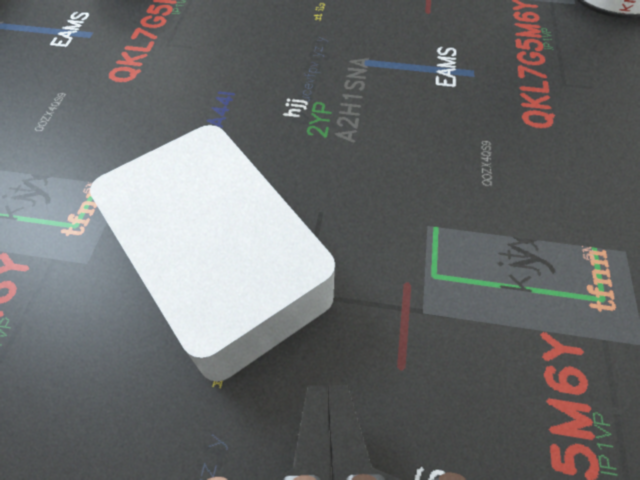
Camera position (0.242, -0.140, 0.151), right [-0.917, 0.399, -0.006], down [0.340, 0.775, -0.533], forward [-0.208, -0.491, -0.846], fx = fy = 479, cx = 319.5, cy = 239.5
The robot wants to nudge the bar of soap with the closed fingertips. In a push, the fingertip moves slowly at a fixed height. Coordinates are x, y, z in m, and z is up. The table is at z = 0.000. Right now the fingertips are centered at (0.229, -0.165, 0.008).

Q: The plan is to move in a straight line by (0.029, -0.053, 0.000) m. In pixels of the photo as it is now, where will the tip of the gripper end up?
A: (180, 303)

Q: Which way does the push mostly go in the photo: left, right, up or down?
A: left

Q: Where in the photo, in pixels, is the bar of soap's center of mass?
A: (213, 242)

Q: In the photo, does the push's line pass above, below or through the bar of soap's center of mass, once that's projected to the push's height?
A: Below it

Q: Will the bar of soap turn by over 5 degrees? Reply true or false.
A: true

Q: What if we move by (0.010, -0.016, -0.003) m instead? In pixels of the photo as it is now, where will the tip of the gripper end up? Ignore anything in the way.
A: (276, 386)
